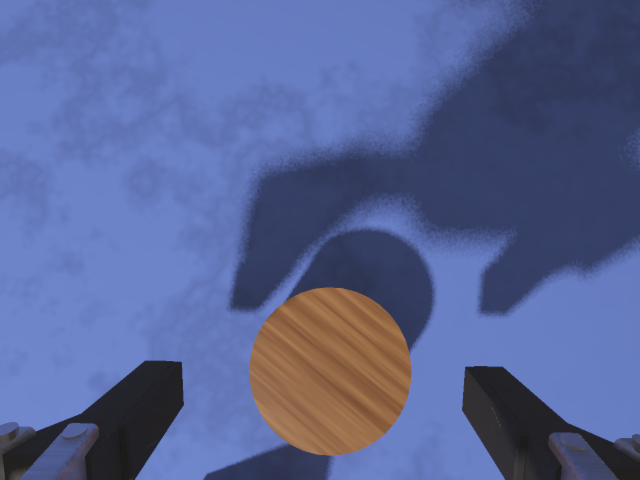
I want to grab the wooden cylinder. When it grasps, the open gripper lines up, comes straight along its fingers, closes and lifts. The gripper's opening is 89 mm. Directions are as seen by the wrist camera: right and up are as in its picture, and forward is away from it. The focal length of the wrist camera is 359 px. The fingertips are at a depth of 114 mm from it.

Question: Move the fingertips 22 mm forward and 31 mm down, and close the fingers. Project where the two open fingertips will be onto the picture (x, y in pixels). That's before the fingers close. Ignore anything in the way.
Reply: (204, 441) and (438, 445)

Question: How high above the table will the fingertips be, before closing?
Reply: 9 mm

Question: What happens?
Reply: A finger catches its edge, and pushes it aside.

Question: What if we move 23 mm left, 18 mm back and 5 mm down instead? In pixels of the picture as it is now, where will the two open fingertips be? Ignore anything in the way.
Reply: (72, 428) and (404, 435)

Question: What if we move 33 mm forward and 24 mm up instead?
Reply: (214, 292) and (430, 295)

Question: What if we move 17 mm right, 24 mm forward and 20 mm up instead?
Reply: (252, 306) and (483, 310)

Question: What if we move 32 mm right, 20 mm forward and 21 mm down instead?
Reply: (288, 417) and (526, 422)

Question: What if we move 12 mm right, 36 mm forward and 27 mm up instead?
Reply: (244, 284) and (456, 287)
